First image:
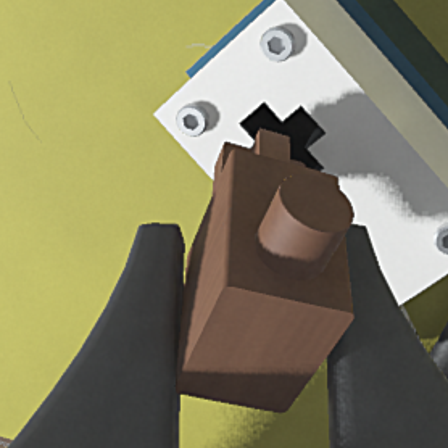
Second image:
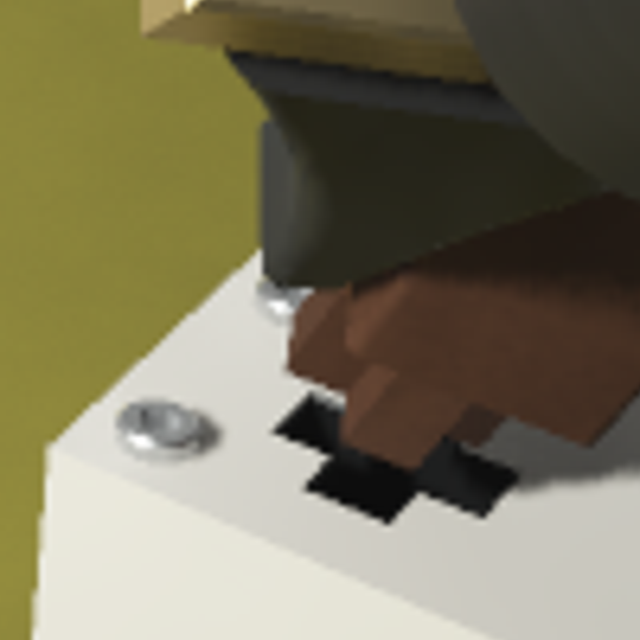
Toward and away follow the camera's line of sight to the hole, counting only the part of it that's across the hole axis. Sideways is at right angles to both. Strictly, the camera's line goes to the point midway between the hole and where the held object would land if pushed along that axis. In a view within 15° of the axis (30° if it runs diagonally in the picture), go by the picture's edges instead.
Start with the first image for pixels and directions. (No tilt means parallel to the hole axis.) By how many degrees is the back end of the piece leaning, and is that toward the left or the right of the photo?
13°, toward the right.
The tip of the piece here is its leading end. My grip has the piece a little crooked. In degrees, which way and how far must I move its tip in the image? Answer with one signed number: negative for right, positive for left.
-13°
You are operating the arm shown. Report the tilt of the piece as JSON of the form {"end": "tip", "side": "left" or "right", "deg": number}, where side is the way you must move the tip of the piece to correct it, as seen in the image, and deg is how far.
{"end": "tip", "side": "right", "deg": 13}
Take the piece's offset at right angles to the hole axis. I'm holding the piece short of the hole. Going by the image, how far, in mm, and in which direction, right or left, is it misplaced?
2.0 mm, left
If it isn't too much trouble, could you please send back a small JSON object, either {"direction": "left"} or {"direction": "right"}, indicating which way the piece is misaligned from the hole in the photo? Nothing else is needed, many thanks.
{"direction": "left"}
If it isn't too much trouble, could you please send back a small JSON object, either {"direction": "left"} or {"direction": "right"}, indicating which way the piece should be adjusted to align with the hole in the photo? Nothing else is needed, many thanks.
{"direction": "right"}
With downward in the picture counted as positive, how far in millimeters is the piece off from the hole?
+0.6 mm
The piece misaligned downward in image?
Yes
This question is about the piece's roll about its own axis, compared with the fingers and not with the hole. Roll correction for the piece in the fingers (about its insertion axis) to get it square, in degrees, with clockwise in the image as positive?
-20°
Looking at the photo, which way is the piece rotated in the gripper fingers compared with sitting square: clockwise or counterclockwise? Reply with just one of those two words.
clockwise
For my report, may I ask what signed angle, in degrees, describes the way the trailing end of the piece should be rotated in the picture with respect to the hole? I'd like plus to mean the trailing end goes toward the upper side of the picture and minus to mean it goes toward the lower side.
+18°
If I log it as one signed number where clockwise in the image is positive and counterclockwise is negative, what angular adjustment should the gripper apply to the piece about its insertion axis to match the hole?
24°
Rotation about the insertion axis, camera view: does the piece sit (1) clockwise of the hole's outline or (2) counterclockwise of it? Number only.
2
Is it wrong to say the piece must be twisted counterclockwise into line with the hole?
Yes
